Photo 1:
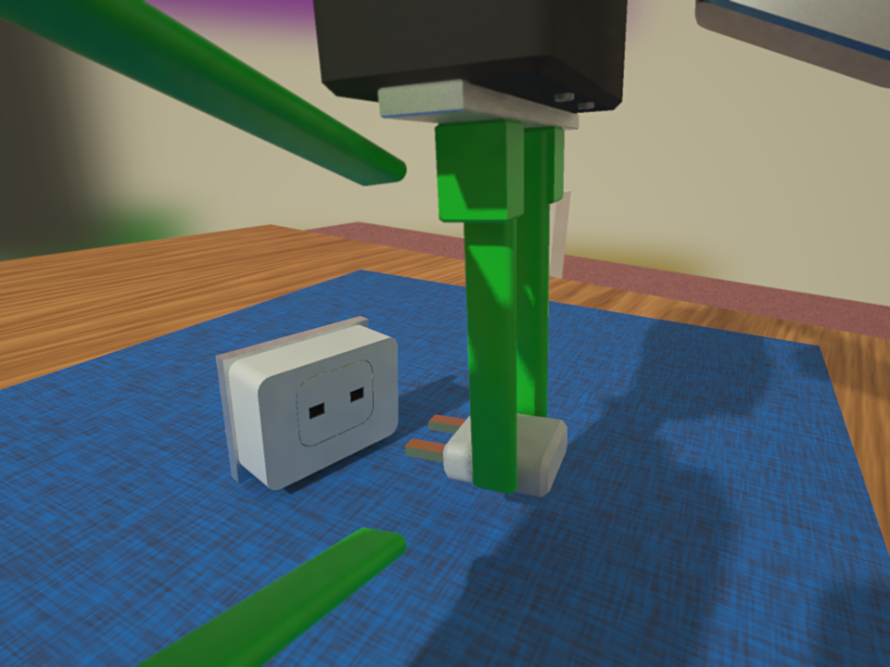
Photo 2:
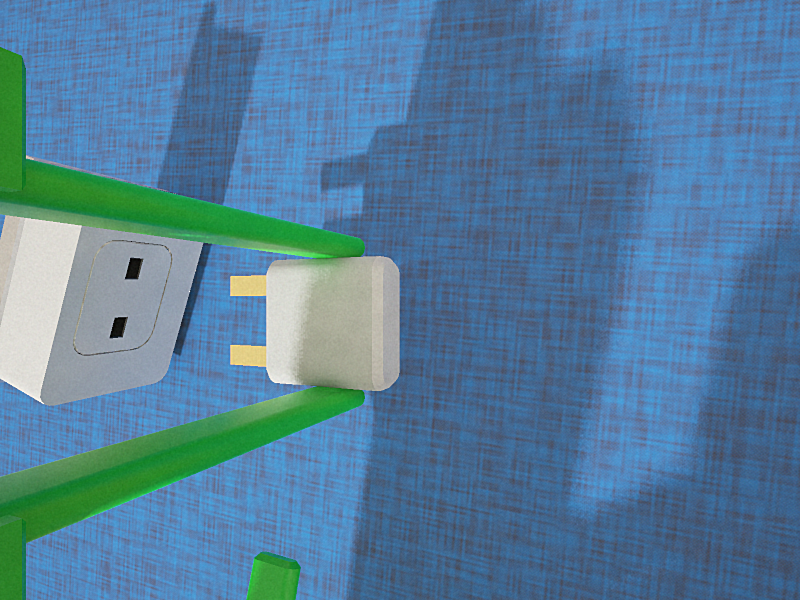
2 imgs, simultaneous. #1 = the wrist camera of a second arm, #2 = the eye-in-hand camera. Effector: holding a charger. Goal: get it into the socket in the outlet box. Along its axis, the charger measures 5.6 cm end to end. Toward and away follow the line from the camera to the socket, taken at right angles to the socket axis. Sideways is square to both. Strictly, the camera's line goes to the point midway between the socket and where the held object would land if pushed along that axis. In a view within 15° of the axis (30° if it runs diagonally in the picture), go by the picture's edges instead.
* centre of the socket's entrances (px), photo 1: (337, 402)
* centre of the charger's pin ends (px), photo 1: (420, 433)
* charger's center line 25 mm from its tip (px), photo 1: (477, 443)
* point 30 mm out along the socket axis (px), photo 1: (381, 427)
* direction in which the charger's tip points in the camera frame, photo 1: [-0.92, -0.08, 0.39]
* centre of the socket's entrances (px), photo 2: (126, 298)
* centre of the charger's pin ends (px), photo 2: (233, 320)
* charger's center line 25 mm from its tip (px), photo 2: (297, 321)
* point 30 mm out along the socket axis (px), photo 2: (191, 328)
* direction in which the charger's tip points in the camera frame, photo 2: [-0.92, 0.00, 0.40]
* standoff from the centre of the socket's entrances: 44 mm
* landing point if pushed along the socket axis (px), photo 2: (133, 276)
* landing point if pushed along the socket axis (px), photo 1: (352, 397)
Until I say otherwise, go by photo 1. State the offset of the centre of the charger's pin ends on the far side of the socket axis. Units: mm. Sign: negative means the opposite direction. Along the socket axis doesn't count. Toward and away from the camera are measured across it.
+7
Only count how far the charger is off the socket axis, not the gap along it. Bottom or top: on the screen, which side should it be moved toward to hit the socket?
bottom
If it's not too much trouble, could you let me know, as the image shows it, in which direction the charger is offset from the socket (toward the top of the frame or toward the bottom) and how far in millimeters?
Toward the top of the frame, 5 mm
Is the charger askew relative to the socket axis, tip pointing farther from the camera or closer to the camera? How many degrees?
12 deg closer
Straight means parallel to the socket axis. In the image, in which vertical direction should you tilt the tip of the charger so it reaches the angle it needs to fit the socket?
Up
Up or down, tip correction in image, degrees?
Up 17°
